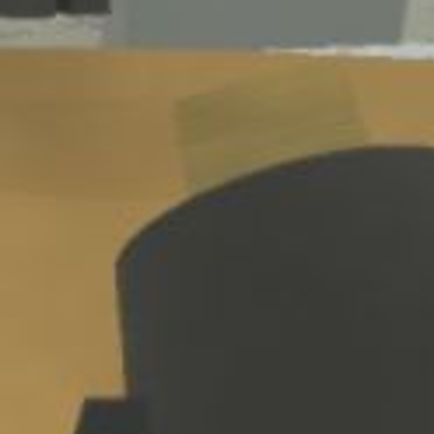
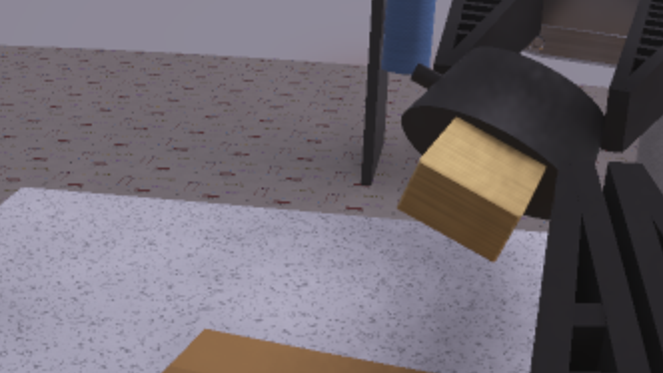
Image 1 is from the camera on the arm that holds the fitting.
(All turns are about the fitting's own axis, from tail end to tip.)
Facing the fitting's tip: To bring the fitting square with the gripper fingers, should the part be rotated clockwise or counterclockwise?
counterclockwise

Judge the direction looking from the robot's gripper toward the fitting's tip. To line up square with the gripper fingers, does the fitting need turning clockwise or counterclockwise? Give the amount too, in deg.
clockwise, 21 deg

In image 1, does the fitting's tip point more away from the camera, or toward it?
away
